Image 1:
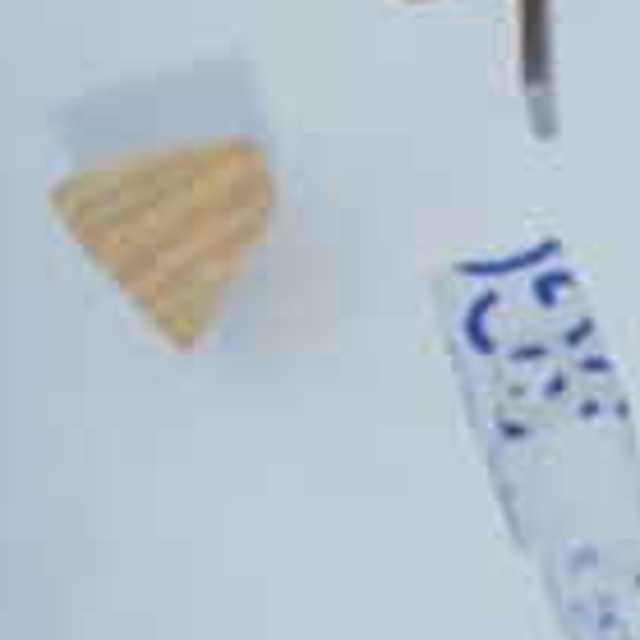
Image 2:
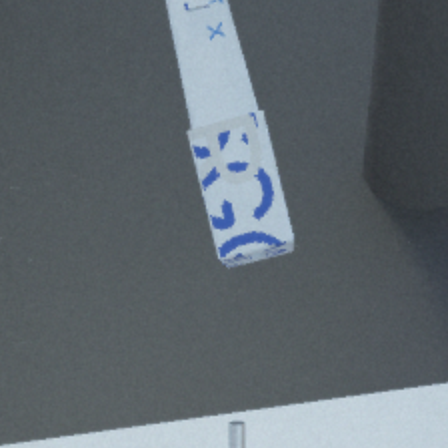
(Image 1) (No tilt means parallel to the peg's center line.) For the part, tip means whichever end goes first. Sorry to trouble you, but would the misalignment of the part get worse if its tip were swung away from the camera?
Yes
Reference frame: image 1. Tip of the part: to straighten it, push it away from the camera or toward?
Toward
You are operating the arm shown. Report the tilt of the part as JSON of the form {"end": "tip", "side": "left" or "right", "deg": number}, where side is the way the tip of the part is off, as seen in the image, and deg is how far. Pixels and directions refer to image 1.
{"end": "tip", "side": "left", "deg": 14}
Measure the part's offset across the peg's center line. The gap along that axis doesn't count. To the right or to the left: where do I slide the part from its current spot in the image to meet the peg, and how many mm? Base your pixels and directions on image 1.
To the right, 3.2 mm
